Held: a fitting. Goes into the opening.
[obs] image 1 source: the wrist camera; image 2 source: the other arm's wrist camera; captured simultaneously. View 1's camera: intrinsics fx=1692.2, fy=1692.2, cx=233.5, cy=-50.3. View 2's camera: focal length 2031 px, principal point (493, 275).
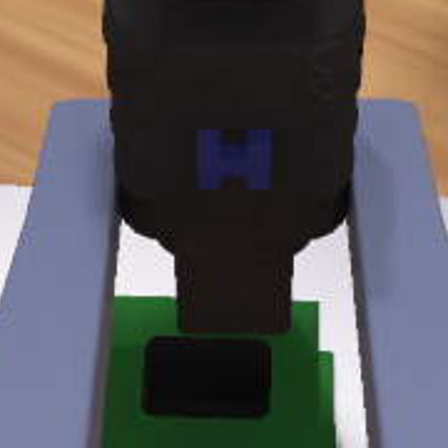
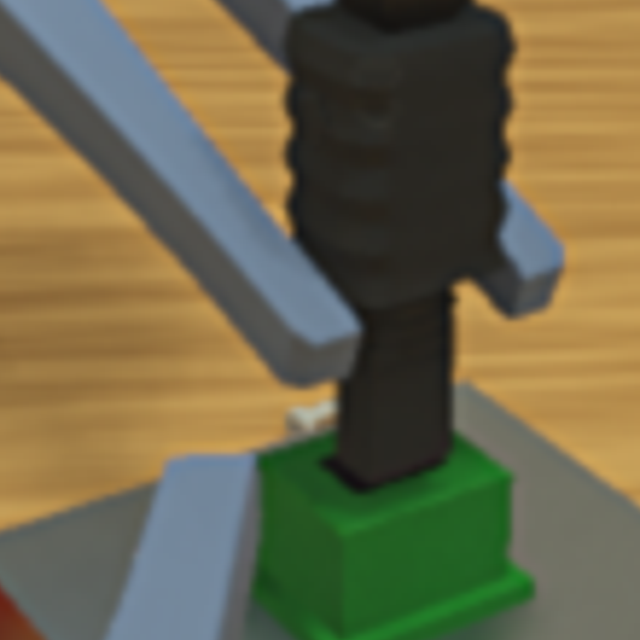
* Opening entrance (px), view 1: (206, 376)
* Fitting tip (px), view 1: (233, 303)
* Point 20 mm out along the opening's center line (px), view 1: (204, 254)
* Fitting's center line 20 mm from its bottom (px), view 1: (233, 174)
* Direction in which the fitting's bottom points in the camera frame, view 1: [0.00, 0.69, 0.73]
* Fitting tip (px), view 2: (393, 456)
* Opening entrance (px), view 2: (383, 461)
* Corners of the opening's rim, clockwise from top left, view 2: (313, 460), (408, 428), (453, 463), (356, 497)
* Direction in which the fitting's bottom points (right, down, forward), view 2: [-0.04, 0.89, 0.45]
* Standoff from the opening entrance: 4.2 mm
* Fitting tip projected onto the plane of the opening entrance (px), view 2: (392, 491)
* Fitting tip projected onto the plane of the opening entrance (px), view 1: (233, 327)

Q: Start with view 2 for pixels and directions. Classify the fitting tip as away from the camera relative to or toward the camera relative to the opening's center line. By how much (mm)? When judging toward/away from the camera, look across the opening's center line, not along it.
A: Toward, 5.6 mm

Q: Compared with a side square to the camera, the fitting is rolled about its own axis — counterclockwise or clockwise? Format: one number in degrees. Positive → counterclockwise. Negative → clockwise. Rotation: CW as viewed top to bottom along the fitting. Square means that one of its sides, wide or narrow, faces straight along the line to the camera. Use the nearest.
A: 36

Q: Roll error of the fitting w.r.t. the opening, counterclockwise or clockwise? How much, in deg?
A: Counterclockwise, 2 degrees

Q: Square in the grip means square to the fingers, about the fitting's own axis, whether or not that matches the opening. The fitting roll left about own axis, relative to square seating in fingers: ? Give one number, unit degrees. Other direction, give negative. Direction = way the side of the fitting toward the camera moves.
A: 0

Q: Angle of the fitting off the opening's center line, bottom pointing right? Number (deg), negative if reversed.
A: 0

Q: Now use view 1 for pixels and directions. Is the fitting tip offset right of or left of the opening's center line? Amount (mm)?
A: Right, 2.5 mm

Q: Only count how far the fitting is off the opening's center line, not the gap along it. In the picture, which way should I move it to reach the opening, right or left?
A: left
